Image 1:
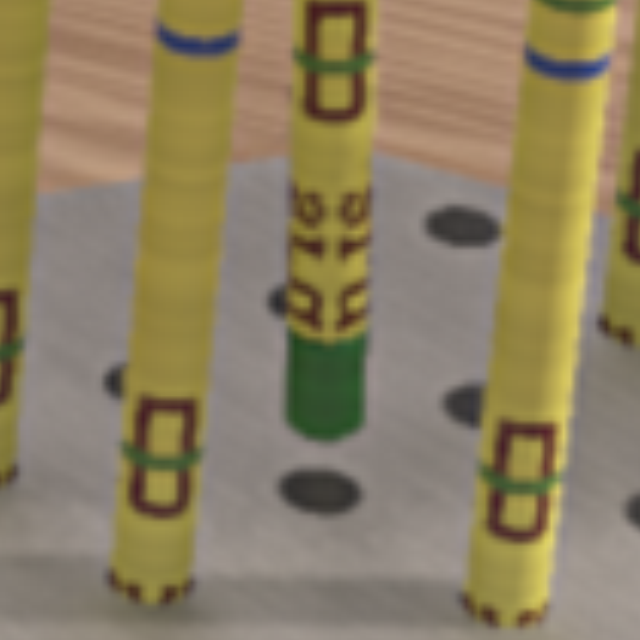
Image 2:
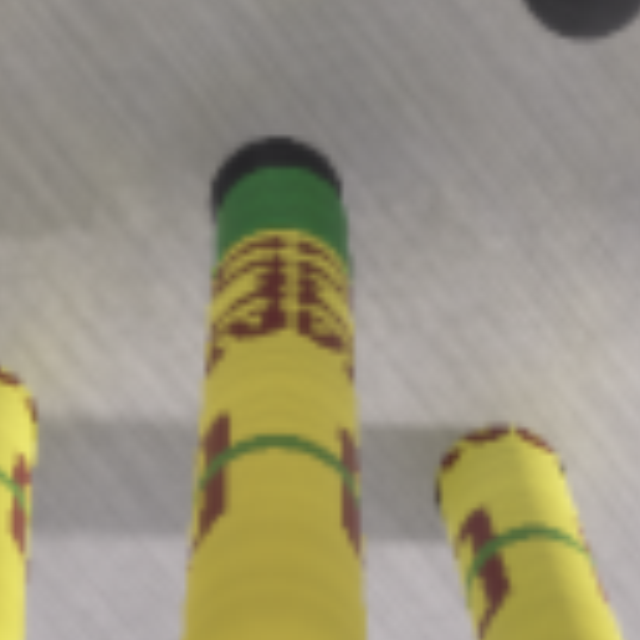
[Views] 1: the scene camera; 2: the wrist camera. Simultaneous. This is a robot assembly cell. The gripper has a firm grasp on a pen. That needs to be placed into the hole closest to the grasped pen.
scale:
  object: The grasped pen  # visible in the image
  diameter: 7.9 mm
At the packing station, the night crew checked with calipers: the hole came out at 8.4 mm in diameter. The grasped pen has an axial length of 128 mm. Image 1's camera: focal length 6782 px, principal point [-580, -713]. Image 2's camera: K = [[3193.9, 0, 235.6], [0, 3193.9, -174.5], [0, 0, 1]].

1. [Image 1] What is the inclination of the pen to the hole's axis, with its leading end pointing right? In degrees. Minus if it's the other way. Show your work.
Leading end at [324, 426]
30 mm back along its center line: [330, 168]
If it were straight, that would be at [349, 167]
The difference has a component of 19.0 px left
At about 10.5 px/mm, that's 19.0 / 10.5 = 1.8 mm
Its tail end leans asin(1.8 / 30) = 3° that way, so its leading end points right
=> 3

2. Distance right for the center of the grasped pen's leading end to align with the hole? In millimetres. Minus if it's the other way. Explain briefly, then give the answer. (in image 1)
Leading end at [324, 426], hole at [320, 491]
Gap along the axis ≈ 7.1 mm
Pushed straight in, it lands at [318, 486]
Its miss has a component of 2.1 px left
Scale that way ≈ 10.26 px/mm
Offset = 2.1 / 10.26 = 0.2 mm
=> 0.2

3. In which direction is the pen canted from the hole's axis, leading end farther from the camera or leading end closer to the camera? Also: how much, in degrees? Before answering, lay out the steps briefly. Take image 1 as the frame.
Leading end at [324, 426]
30 mm back along its center line: [330, 168]
If it were straight, that would be at [349, 167]
The difference has a component of 2.6 px closer to the camera
At about 5.39 px/mm, that's 2.6 / 5.39 = 0.5 mm
Its tail end leans asin(0.5 / 30) = 1° that way, so its leading end points farther from the camera
=> 1° farther

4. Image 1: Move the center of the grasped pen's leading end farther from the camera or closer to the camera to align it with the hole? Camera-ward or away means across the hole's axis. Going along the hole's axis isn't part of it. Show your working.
Image 1: leading end at [324, 426], hole at [320, 491]
Image 2: leading end at [282, 224], hole at [276, 201]
Let g be the gap along the axis, d the offset away from image 1's camera, and s the offset to the right in image 1
s ≈ -0.2 mm
In image 1 it looks 6.4 mm out along the axis: 0.83 g + 0.56 d = 6.4
In image 2 it looks 1.4 mm out along the axis: 0.31 g - 0.87 d + 0.38 s = 1.4
Solving: g = 7.1 mm, d = 0.8 mm
=> closer
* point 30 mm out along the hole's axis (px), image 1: [345, 234]
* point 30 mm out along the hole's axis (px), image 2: [306, 374]
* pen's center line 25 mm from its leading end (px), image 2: [279, 375]
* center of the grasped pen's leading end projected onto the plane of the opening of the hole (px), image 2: [276, 188]

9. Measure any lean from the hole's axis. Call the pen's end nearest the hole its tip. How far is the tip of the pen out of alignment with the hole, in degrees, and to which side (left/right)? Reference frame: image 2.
4 degrees, right
